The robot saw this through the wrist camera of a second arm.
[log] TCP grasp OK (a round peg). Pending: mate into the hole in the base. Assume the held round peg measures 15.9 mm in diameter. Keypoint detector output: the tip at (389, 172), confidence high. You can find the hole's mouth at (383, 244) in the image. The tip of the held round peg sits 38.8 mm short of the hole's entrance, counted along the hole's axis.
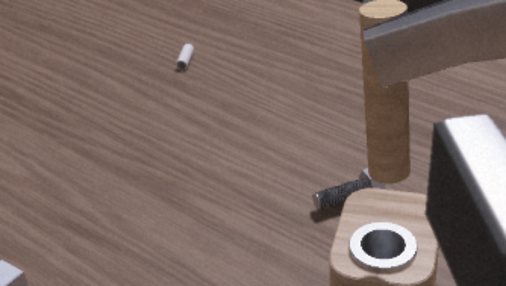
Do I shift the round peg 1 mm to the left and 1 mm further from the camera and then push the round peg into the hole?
Not yet. Swing the round peg's rear end 4° to the right and 4° nearer to the camera, pivoting on its tip. Then make that move, and guide it straight in.
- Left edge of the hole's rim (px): (360, 242)
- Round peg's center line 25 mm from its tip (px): (387, 115)
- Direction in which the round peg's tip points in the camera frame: [0.12, 0.82, 0.56]
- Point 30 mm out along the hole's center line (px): (385, 187)
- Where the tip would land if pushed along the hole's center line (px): (386, 246)
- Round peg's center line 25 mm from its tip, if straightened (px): (391, 117)
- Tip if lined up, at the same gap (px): (386, 169)
